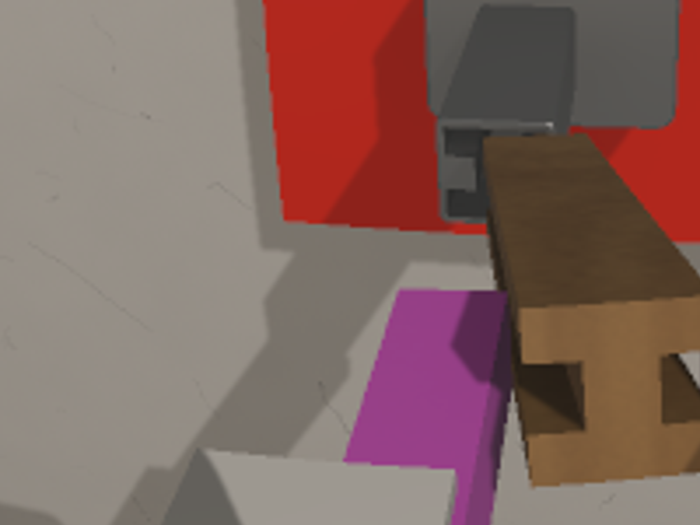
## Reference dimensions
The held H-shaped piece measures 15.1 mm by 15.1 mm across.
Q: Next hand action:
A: Swing the held H-shaped piece's tail end 5° left and 20° farther from the camera, pivoting on its tip. Roll it 2° clockwise, as seen from its tail end. Move the held H-shaped piece 6.2 mm left and 1.8 mm farther from the camera. Then guide it straight in.
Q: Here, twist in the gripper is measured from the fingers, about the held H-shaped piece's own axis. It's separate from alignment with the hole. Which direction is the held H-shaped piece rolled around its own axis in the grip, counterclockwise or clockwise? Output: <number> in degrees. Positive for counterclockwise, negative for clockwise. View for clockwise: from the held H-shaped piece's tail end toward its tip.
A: 2
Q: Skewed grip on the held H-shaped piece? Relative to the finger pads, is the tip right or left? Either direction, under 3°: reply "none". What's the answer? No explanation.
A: left
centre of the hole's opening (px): (496, 175)
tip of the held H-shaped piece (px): (536, 186)
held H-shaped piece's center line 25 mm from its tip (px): (551, 222)
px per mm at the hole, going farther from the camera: 5.8
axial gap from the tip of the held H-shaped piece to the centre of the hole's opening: 3.7 mm
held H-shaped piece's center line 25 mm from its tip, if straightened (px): (520, 278)
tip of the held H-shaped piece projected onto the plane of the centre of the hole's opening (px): (538, 174)
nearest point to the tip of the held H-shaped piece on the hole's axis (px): (493, 187)
